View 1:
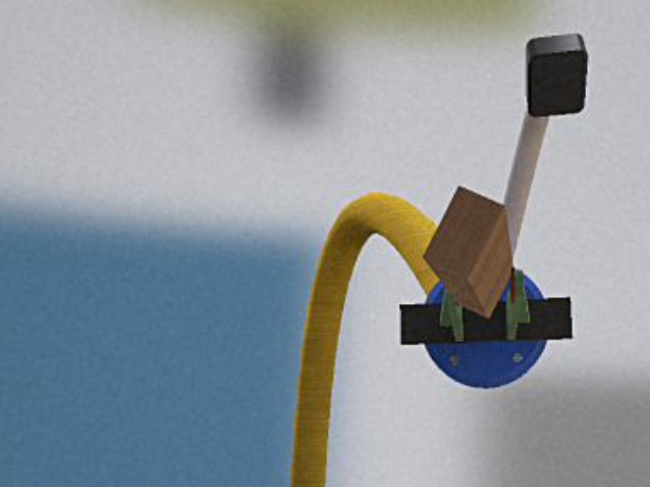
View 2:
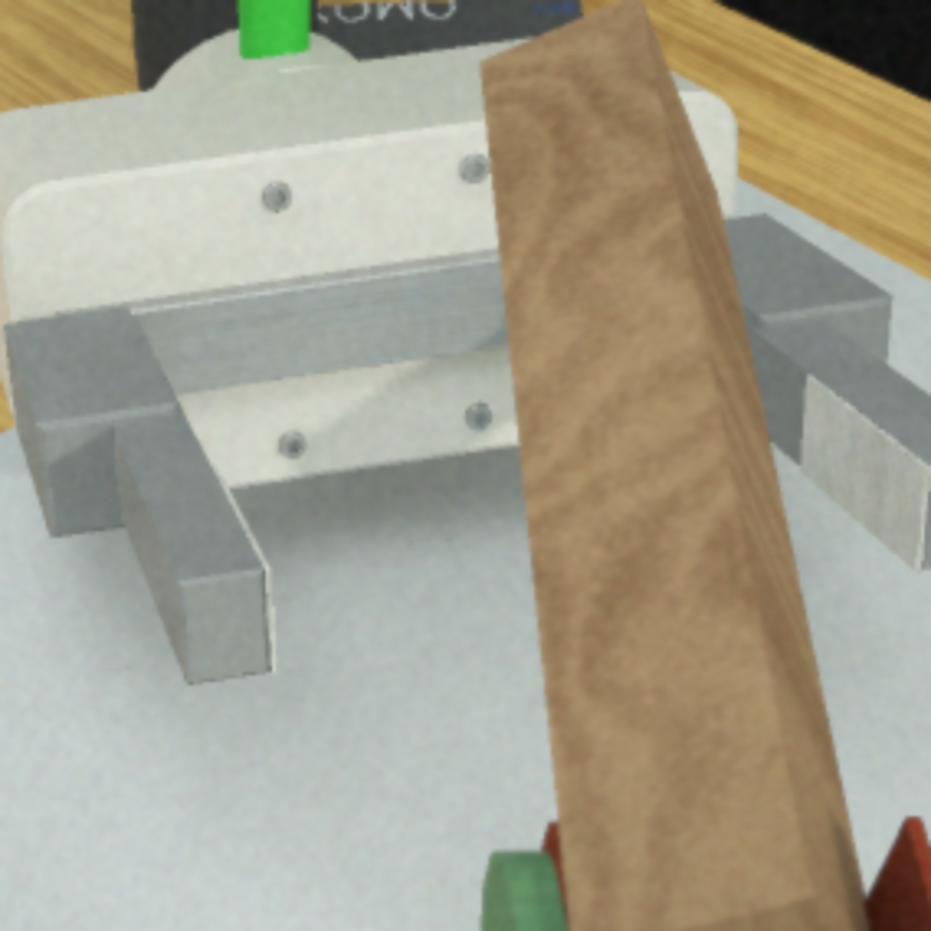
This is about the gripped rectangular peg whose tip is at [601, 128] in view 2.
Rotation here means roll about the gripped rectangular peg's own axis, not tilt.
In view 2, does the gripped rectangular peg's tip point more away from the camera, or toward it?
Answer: Away
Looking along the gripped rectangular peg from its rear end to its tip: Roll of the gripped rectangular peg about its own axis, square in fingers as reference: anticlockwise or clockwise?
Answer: Anticlockwise
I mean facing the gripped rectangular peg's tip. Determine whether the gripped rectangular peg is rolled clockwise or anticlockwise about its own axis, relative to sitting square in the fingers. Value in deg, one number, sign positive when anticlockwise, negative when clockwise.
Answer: -29
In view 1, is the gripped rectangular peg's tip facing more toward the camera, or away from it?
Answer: Toward
